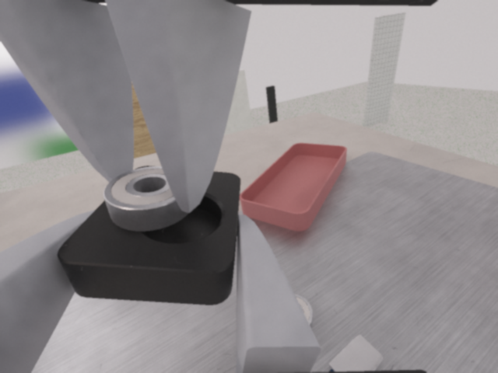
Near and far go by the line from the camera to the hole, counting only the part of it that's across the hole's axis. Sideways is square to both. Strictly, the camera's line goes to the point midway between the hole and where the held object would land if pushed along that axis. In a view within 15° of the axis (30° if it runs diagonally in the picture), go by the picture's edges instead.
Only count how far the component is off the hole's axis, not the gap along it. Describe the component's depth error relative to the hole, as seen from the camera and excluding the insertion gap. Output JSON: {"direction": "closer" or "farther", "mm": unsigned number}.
{"direction": "farther", "mm": 6.0}
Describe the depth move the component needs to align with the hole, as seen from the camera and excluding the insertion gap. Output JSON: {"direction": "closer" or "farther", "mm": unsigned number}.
{"direction": "closer", "mm": 6.0}
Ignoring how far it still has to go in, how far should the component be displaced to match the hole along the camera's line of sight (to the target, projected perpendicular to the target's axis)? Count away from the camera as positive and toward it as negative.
-6.0 mm
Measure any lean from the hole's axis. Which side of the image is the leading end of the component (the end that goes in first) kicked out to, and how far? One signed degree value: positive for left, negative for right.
-2°
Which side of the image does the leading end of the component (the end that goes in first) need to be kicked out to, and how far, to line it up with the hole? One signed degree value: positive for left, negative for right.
2°
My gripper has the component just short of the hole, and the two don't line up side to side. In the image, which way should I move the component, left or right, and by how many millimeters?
Right, 9.7 mm
